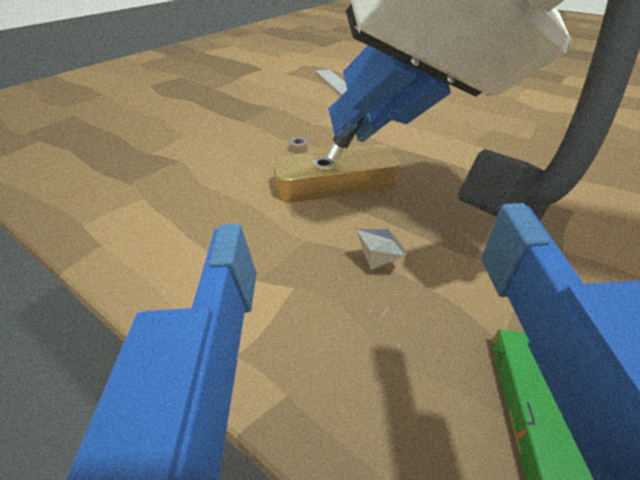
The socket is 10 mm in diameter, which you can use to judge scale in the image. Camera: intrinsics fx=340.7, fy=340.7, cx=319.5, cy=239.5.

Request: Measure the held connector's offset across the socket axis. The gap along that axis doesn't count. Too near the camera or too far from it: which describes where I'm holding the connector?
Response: Too far from it.
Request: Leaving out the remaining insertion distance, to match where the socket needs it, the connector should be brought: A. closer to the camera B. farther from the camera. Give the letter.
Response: A
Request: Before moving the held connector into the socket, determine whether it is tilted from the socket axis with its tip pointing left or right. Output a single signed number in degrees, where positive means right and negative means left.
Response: -25
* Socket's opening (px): [323, 162]
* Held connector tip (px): [331, 159]
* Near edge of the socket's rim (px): [323, 166]
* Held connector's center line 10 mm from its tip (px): [337, 147]
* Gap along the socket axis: 1.5 mm
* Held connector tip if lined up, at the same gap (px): [323, 160]
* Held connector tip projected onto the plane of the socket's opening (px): [331, 160]
